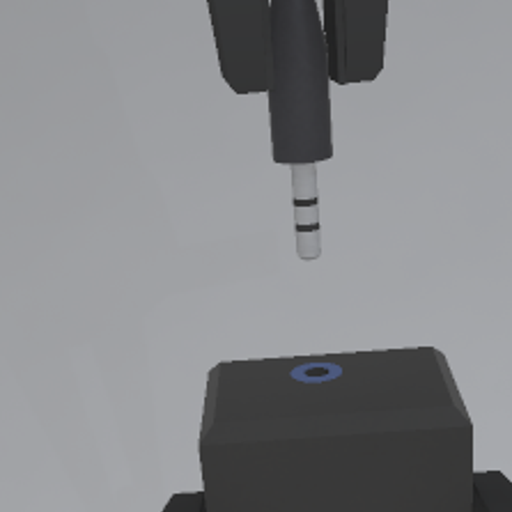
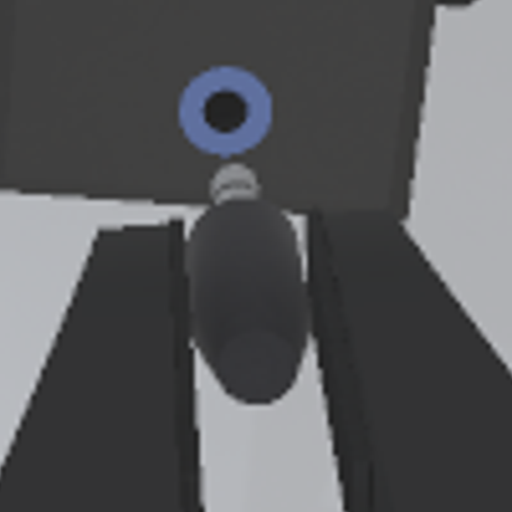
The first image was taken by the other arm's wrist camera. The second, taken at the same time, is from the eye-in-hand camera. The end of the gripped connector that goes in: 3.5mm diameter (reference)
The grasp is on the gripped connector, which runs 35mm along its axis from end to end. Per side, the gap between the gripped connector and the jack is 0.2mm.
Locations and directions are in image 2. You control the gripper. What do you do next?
It's lined up and straight, so slide it straight in.
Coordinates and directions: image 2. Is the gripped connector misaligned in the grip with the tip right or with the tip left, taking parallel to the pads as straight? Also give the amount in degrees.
0 degrees
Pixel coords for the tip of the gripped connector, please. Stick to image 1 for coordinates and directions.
[309, 257]
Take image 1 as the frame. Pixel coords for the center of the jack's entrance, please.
[316, 372]
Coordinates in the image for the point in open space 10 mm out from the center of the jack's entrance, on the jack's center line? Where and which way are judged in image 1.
[312, 308]
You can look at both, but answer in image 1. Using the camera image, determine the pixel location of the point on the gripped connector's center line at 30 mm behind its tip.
[294, 31]
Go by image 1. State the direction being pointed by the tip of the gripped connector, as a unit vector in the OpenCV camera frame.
[0.07, 0.88, 0.47]
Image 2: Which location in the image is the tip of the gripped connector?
[234, 183]
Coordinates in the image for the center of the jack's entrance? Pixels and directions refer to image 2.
[225, 111]
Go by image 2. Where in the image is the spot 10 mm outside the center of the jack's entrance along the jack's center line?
[230, 150]
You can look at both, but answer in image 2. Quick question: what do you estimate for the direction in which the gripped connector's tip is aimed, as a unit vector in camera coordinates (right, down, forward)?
[-0.03, -0.40, 0.92]
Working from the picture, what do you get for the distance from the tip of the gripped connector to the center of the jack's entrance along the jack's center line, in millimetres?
18 mm
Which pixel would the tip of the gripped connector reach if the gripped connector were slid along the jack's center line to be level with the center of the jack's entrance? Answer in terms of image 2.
[225, 111]
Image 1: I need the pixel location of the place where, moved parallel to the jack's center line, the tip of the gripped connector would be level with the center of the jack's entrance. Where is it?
[316, 372]
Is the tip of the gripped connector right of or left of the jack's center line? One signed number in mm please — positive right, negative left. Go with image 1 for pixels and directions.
0
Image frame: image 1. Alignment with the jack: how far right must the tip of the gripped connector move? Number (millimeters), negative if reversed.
0
